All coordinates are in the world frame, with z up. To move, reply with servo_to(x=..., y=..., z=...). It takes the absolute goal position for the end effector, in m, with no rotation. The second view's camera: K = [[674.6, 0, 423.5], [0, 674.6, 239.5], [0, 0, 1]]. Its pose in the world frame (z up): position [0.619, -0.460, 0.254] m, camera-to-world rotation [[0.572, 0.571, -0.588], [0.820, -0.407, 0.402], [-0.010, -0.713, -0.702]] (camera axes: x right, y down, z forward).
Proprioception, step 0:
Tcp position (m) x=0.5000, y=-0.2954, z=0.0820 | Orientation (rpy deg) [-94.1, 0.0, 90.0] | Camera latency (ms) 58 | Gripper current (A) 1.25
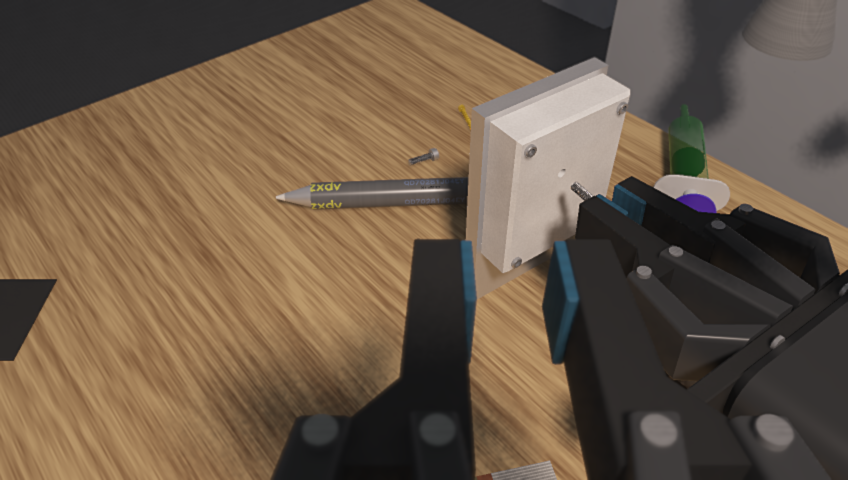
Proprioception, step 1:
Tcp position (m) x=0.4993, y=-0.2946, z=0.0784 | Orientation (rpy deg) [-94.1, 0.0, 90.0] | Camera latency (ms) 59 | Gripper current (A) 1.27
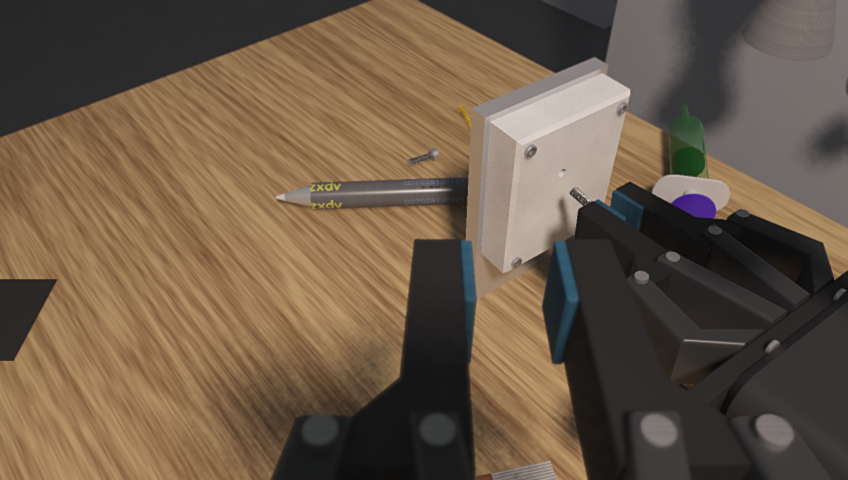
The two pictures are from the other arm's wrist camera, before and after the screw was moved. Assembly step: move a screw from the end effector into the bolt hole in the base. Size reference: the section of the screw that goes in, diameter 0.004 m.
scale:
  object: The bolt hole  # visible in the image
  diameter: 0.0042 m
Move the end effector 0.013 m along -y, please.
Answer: servo_to(x=0.4993, y=-0.3076, z=0.0784)
